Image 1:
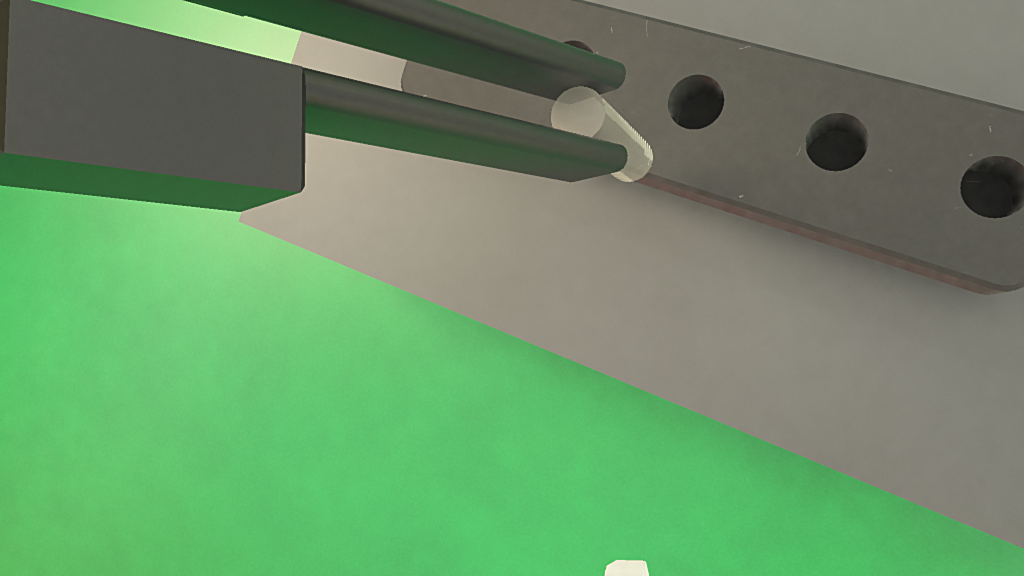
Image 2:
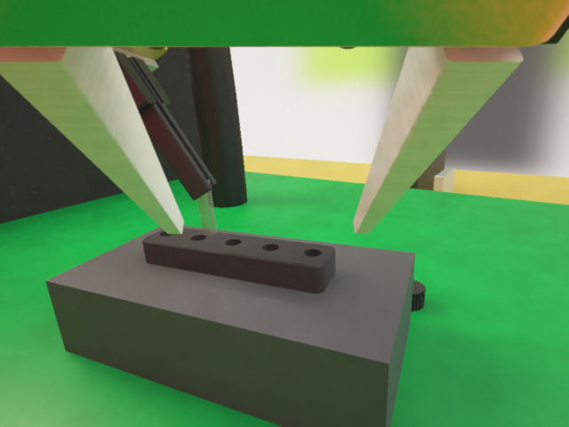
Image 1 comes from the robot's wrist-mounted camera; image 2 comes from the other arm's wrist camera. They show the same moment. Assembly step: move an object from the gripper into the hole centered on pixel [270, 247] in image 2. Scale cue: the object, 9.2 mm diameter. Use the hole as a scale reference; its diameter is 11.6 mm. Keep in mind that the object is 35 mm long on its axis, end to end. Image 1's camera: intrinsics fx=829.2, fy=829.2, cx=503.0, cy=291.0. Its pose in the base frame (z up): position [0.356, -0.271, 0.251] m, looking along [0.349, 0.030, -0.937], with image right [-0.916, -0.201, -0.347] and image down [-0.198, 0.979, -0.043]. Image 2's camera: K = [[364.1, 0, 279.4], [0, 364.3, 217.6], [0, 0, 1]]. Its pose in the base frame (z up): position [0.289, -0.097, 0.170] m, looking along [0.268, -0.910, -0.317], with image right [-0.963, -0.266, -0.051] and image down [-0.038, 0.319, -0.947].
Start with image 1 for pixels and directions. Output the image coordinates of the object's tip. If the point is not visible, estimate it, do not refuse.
[631, 160]
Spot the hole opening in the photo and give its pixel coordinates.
[836, 142]
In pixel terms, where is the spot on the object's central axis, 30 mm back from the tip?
[586, 121]
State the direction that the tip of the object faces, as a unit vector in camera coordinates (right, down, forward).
[0.39, 0.07, 0.92]
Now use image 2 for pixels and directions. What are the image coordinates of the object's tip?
[210, 233]
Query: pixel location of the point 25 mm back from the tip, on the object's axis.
[204, 196]
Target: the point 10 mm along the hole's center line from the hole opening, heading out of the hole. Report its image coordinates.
[269, 233]
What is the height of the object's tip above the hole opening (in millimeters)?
12 mm
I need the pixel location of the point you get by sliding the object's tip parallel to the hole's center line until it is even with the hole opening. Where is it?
[212, 250]
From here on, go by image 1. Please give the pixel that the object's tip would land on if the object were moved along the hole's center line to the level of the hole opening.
[642, 170]
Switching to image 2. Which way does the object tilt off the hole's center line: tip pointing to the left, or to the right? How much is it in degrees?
right, 2.4°
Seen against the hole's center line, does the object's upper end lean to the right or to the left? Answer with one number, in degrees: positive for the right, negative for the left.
-2.4
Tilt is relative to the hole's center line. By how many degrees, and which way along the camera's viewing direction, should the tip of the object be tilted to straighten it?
2.0° away from the camera
